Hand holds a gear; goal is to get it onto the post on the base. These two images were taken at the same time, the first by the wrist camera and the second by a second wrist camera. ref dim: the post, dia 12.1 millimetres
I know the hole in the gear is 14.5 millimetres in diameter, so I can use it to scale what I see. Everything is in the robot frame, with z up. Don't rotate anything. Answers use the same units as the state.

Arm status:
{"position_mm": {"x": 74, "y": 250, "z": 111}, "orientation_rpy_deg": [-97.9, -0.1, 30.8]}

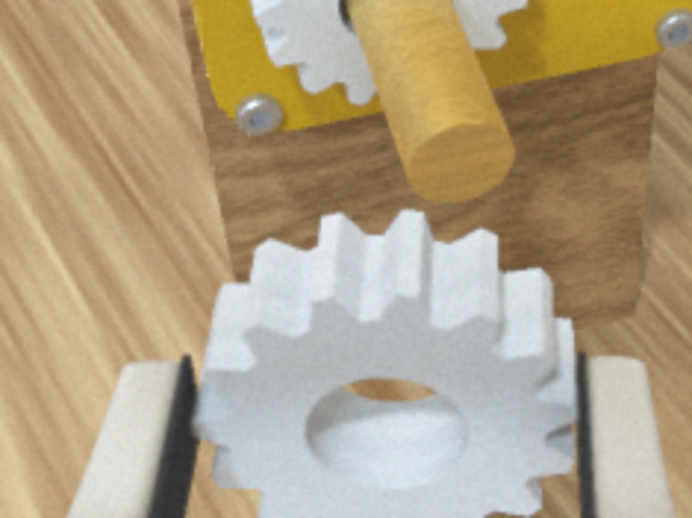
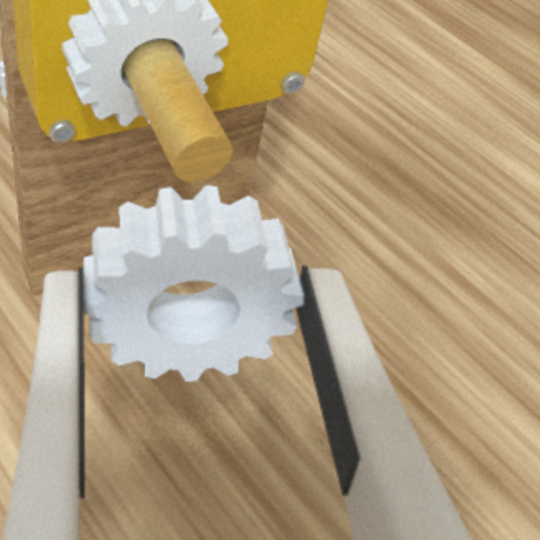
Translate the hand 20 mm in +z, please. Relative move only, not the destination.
{"x": 0, "y": 0, "z": 20}
